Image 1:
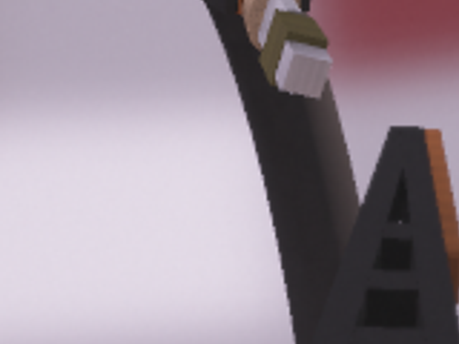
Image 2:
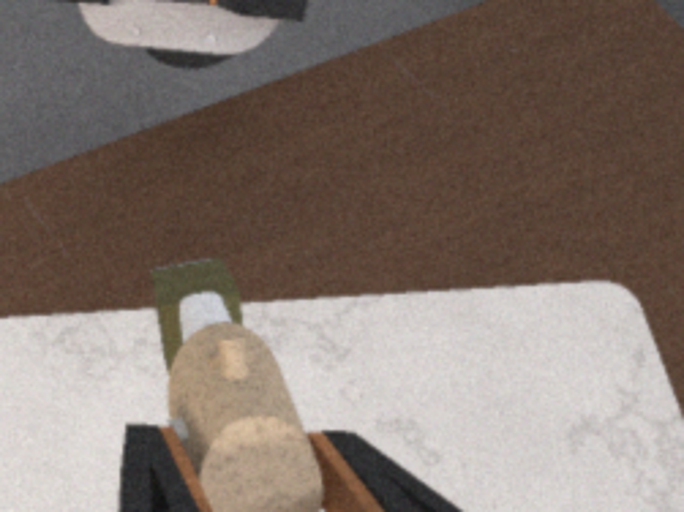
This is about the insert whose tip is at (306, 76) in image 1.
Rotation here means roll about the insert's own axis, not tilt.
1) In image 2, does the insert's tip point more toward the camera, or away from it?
away

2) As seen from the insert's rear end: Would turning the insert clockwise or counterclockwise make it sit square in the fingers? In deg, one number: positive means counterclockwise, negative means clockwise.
-15
